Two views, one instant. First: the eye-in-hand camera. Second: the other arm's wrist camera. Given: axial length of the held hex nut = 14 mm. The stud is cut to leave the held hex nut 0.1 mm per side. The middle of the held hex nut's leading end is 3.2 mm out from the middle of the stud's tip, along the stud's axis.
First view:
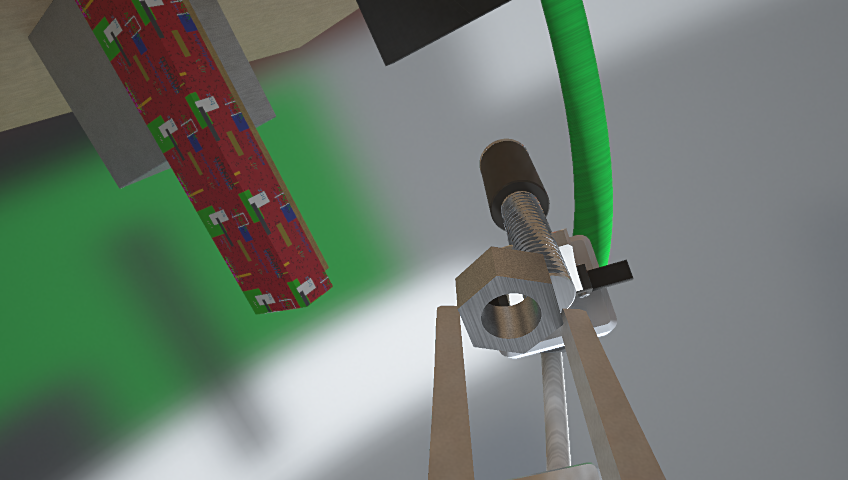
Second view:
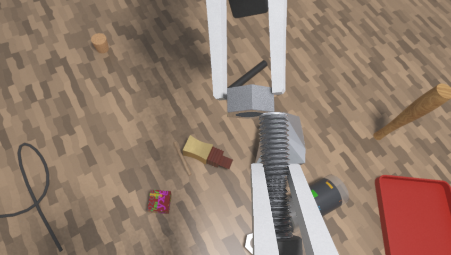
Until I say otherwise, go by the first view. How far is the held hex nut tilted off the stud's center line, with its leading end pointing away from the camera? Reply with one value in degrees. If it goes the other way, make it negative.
-5
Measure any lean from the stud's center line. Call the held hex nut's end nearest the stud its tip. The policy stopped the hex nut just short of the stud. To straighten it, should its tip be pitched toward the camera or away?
Its tip should be pitched away from the camera.
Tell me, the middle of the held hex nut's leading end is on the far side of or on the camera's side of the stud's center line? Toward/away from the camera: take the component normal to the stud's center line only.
camera's side
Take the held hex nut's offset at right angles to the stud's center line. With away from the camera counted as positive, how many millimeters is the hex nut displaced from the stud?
-10.1 mm
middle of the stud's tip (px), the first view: (550,296)
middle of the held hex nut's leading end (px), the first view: (504,285)
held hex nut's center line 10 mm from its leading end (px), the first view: (509,308)
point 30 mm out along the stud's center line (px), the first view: (573,363)
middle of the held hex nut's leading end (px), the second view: (249,114)
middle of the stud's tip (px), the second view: (273,115)
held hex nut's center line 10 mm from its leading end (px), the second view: (249,97)
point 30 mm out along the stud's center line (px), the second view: (271,63)
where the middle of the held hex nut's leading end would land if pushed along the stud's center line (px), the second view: (249,120)
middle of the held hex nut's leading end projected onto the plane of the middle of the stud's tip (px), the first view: (503,279)
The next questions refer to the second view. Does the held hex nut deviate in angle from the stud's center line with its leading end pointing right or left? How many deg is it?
1° right
